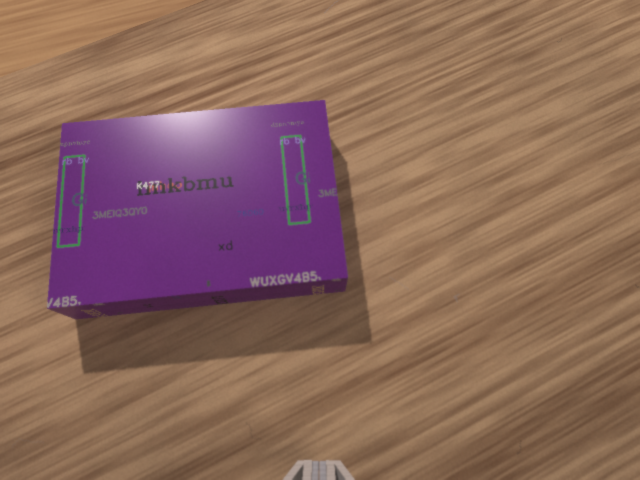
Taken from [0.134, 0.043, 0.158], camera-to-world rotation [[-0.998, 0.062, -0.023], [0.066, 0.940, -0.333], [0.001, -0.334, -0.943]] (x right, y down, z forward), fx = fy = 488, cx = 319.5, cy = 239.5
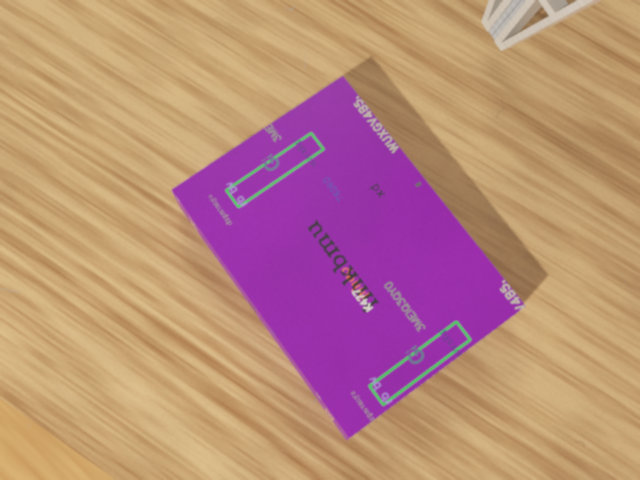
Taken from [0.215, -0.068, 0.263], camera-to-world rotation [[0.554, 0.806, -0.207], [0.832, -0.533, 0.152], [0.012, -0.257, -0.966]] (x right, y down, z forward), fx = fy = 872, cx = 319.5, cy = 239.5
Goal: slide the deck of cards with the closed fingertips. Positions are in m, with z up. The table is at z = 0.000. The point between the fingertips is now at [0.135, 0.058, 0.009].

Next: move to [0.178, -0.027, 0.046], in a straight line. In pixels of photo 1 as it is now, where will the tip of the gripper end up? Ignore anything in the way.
[133, 141]

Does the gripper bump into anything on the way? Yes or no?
No

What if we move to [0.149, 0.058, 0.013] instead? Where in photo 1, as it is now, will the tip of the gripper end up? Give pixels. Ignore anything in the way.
[265, 473]

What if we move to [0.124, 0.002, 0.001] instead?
[339, 279]
